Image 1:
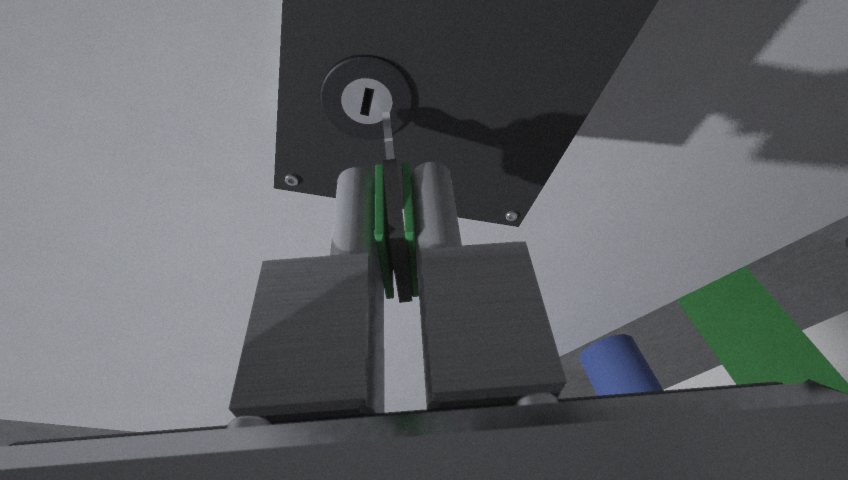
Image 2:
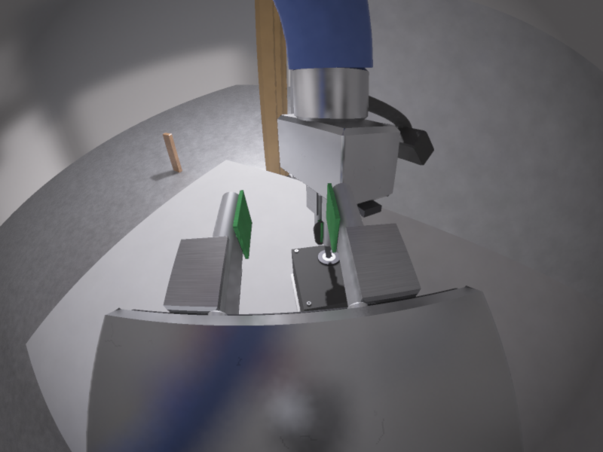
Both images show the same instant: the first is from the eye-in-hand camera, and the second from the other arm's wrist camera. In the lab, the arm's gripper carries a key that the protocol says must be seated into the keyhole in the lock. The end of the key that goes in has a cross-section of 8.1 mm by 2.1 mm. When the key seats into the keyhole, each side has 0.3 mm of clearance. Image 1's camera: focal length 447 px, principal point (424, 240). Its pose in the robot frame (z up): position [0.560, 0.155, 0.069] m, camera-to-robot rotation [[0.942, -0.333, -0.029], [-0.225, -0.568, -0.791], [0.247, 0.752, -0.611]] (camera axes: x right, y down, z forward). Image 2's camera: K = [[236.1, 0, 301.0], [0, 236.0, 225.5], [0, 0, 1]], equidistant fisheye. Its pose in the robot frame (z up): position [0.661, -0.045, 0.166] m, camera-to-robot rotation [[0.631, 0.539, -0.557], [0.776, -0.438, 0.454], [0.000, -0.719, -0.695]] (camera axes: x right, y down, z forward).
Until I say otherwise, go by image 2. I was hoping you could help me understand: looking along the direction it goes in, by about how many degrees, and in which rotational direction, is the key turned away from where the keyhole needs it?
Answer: 18° counterclockwise
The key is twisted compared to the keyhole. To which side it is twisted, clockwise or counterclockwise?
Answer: Counterclockwise
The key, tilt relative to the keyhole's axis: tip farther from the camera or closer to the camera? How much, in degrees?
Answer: farther, 7°
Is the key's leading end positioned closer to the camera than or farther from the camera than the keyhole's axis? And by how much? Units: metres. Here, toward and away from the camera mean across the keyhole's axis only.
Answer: closer, 0.0057 m
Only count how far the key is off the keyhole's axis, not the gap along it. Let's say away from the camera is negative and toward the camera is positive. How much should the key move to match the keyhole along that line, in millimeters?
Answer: -5.7 mm
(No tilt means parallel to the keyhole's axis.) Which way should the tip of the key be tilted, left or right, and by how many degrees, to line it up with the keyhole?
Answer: Left, 6 degrees
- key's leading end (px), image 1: (386, 115)
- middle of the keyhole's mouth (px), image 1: (367, 102)
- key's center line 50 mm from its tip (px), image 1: (402, 271)
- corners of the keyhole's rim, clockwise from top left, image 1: (365, 87), (374, 89), (368, 116), (359, 114)
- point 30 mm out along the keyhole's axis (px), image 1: (364, 170)
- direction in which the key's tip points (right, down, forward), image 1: [-0.12, -0.83, 0.55]
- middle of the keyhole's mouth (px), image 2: (328, 256)
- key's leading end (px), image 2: (329, 257)
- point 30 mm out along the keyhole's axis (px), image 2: (330, 234)
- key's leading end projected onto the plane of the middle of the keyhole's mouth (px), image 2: (329, 260)
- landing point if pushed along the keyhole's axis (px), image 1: (386, 109)
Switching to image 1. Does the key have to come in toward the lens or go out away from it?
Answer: in
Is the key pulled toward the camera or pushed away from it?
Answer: pushed
